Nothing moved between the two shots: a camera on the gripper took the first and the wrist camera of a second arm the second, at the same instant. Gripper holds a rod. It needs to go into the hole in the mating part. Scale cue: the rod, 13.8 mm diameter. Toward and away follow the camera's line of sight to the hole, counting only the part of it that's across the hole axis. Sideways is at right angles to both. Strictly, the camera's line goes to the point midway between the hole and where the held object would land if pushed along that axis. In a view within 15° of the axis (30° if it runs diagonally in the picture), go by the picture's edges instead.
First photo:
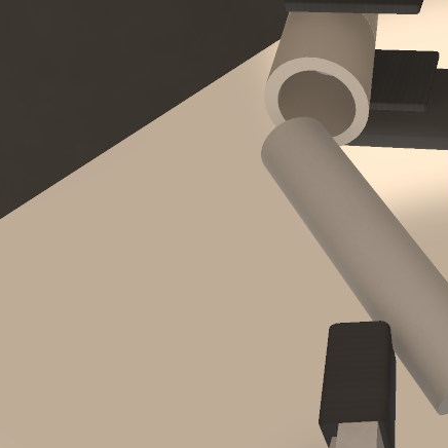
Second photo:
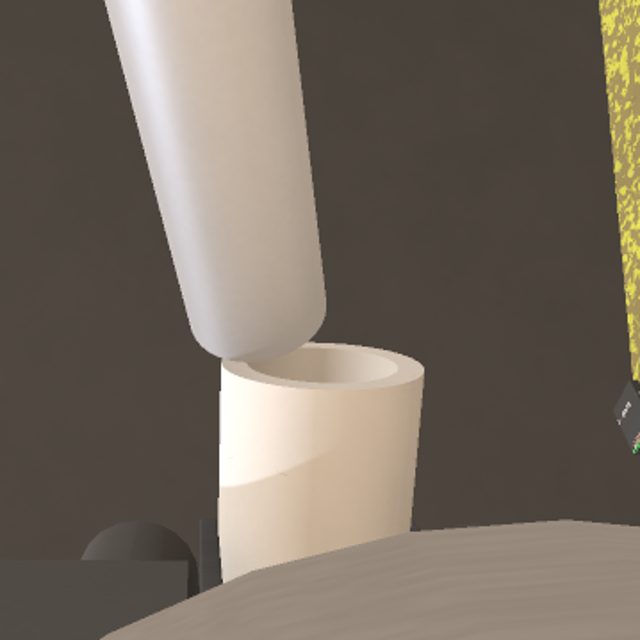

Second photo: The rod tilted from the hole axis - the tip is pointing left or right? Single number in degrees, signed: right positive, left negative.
8
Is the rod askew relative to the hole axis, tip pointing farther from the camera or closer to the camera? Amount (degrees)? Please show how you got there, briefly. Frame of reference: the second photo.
If it were straight, the rod would be seen about 79° from end-on
It's seen about 46° from end-on
Its back end leans 79 - 46 = 33° closer to the camera, so its tip points farther from the camera
Answer: Farther, 33 degrees
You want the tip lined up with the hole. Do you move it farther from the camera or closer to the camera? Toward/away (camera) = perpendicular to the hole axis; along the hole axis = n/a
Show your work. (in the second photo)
The second photo: tip at (257,311), hole at (322,364)
The first photo: tip at (294,146), hole at (317,106)
Let g be the gap along the axis, d the offset away from the second photo's camera, and s the offset to the right in the second photo
s ≈ -6.6 mm
In the second photo it looks 5.0 mm out along the axis: 0.97 g + 0.23 d + 0.01 s = 5.0
In the first photo it looks -2.6 mm across the axis (right is positive): -0.96 d - 0.28 s = -2.6
Solving: g = 4.1 mm, d = 4.6 mm
Answer: Closer
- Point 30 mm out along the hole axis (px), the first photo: (295,211)
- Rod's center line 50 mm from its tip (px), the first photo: (439,340)
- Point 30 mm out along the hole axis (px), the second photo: (340,24)
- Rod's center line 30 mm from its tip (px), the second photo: (204,30)
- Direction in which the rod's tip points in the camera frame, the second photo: [0.16, 0.56, 0.82]
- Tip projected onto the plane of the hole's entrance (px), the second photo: (256,351)
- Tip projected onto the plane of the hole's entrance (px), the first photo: (297,134)
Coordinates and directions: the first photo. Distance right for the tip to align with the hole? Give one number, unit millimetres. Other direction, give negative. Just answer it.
2.5
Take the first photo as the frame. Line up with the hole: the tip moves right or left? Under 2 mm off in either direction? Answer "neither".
Right
